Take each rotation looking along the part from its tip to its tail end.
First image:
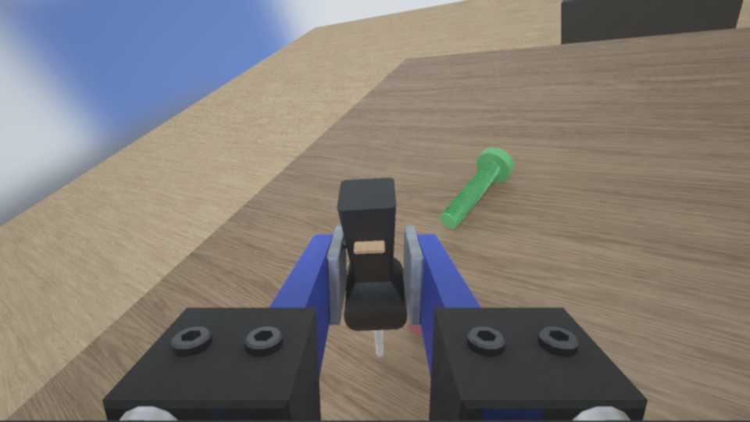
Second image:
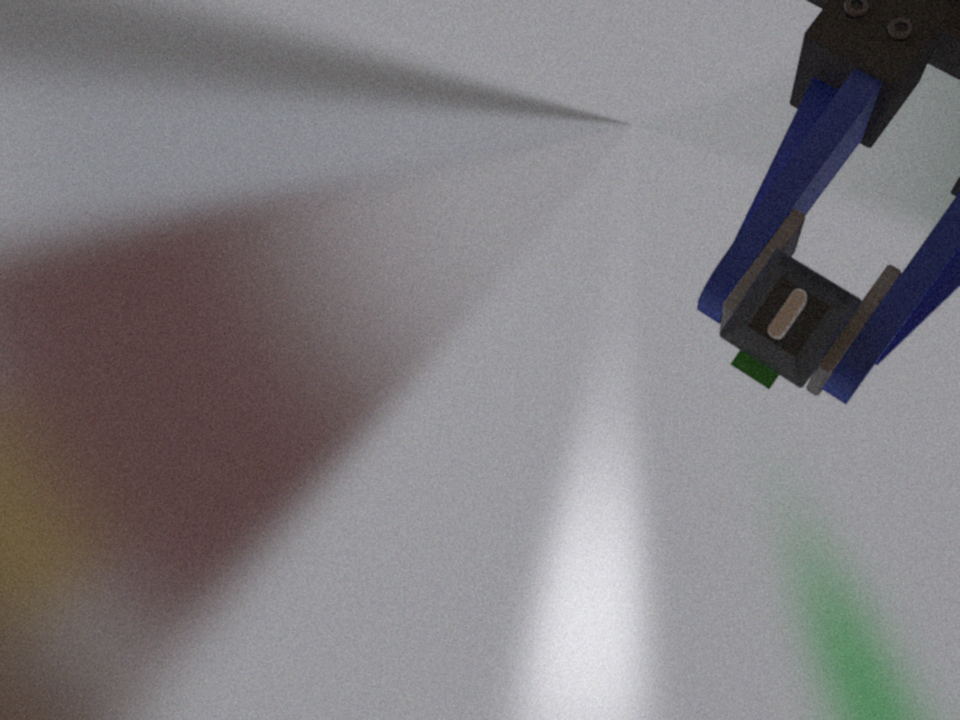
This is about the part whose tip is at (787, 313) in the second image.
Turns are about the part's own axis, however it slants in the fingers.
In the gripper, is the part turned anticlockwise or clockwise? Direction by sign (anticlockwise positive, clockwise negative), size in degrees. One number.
0.0
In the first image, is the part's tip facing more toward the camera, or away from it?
Away
